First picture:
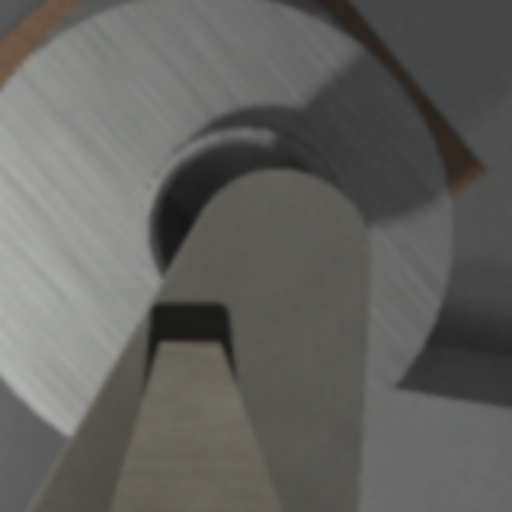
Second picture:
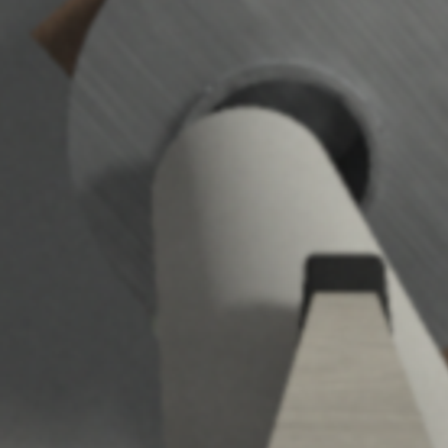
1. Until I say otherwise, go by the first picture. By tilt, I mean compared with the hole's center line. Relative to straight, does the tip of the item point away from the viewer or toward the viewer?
away
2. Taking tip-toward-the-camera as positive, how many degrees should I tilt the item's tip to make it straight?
3 degrees
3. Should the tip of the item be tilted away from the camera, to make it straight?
No
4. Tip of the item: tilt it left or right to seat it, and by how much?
Left by 10°
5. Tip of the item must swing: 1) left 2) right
1
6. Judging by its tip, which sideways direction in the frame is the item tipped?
Right
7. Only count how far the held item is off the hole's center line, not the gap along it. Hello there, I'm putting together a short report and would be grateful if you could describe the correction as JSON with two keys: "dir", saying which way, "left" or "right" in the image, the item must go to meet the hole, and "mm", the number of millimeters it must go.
{"dir": "left", "mm": 5}
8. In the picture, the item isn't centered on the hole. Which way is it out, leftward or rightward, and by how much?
Rightward, 5 mm
